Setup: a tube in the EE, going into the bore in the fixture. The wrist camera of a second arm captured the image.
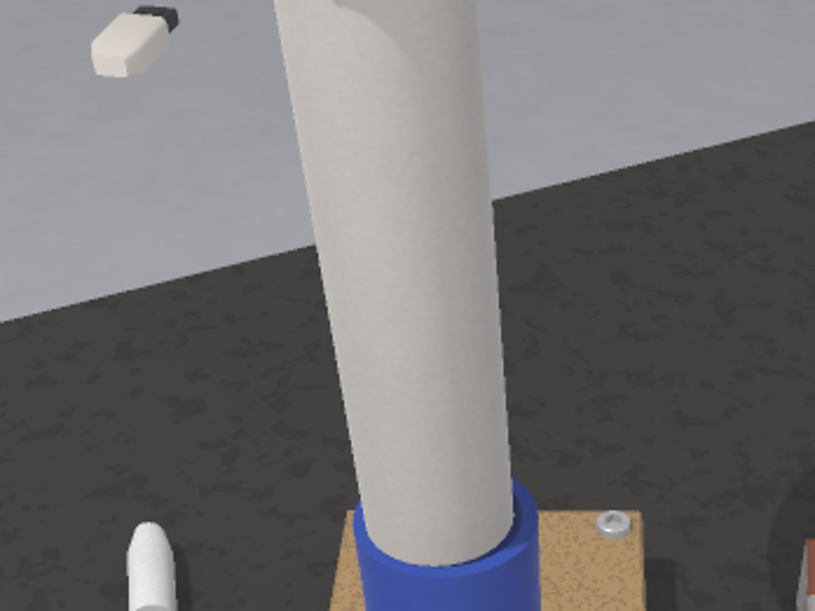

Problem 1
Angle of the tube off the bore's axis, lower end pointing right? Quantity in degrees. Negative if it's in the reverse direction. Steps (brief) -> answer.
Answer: Lower end at (439, 516)
50 mm back along its center line: (395, 153)
If it were straight, that would be at (404, 148)
The difference has a component of 9.3 px left
At about 9.2 px/mm, that's 9.3 / 9.2 = 1.0 mm
Its back end leans asin(1.0 / 50) = 1° that way, so its lower end points right
Answer: 1

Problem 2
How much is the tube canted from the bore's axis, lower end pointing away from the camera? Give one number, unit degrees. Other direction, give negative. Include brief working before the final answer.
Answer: Lower end at (439, 516)
50 mm back along its center line: (395, 153)
If it were straight, that would be at (404, 148)
The difference has a component of 4.8 px toward the camera
At about 4.2 px/mm, that's 4.8 / 4.2 = 1.1 mm
Its back end leans asin(1.1 / 50) = 1° that way, so its lower end points away from the camera
Answer: 1

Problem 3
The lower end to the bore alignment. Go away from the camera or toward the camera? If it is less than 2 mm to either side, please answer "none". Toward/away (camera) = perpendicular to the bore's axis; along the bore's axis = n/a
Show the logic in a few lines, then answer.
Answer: Lower end at (439, 516), bore at (445, 517)
Gap along the axis ≈ 0.5 mm
Pushed straight in, it lands at (439, 519)
Its miss has a component of 1.6 px toward the camera
Scale that way ≈ 4.56 px/mm
Offset = 1.6 / 4.56 = 0.4 mm
Answer: none

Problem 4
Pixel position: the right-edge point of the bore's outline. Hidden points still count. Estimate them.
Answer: (522, 511)

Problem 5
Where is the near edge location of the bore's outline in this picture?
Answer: (450, 566)

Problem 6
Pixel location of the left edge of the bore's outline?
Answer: (368, 522)

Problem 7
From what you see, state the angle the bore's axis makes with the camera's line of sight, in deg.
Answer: 52 deg

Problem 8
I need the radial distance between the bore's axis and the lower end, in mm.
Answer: 0.9 mm
